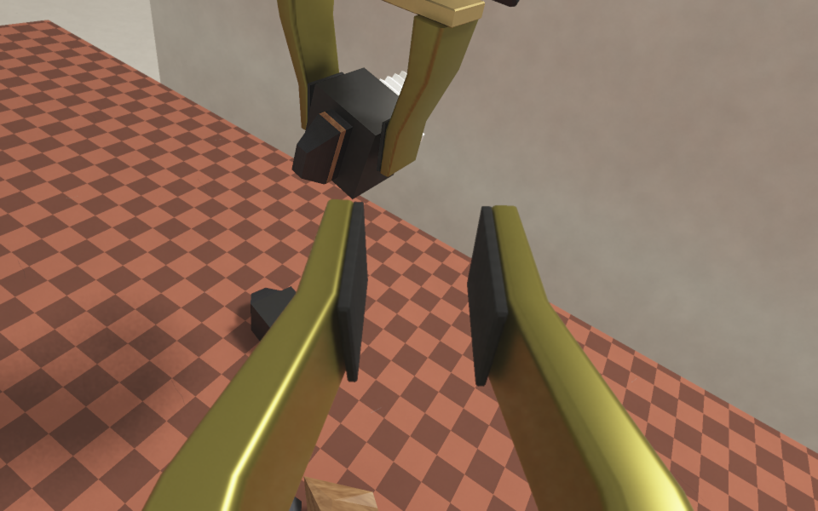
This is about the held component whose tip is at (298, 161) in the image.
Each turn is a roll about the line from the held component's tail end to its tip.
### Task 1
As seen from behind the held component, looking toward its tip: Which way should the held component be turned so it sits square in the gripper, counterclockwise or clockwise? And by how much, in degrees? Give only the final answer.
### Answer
clockwise, 14°
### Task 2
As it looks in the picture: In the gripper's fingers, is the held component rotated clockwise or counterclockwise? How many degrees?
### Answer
clockwise, 14°
